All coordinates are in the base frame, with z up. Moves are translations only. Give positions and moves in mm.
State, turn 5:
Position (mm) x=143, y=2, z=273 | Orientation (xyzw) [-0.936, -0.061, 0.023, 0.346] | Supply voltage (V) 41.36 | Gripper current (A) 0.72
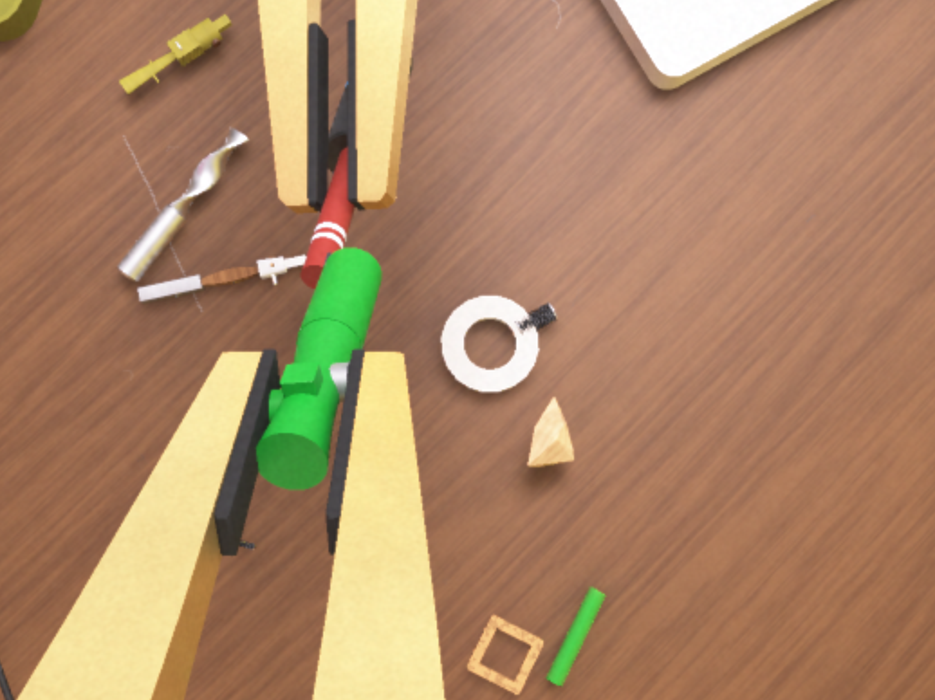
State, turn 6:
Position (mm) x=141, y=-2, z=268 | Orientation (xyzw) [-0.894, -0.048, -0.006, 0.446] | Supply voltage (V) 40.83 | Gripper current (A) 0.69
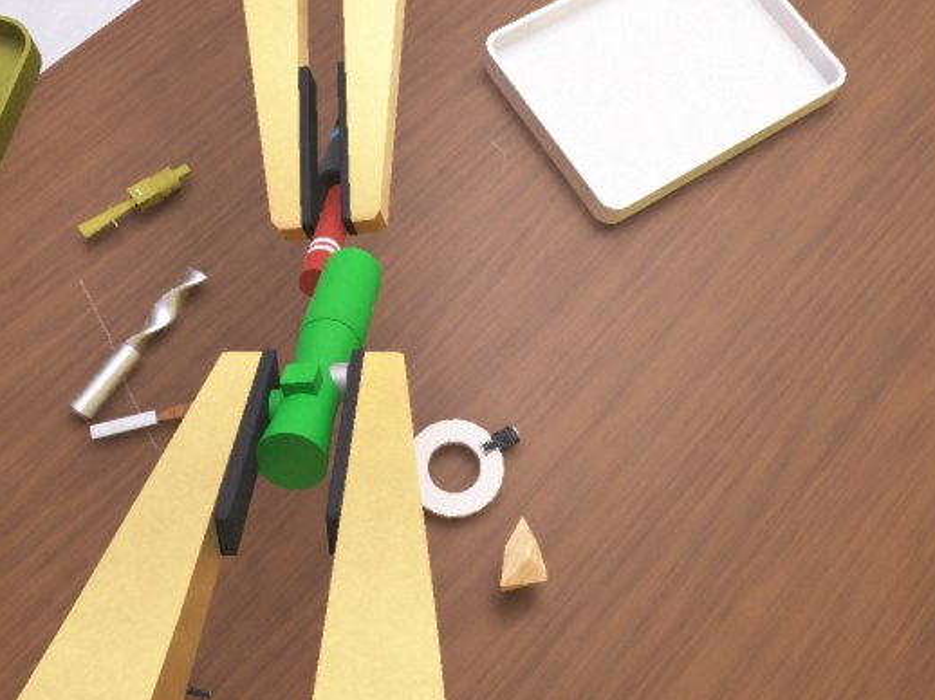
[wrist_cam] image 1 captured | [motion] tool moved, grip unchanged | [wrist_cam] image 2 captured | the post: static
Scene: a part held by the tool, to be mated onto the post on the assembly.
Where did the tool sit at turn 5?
x=143, y=2, z=273

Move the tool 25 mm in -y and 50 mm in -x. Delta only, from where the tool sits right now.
x=-50, y=-25, z=0
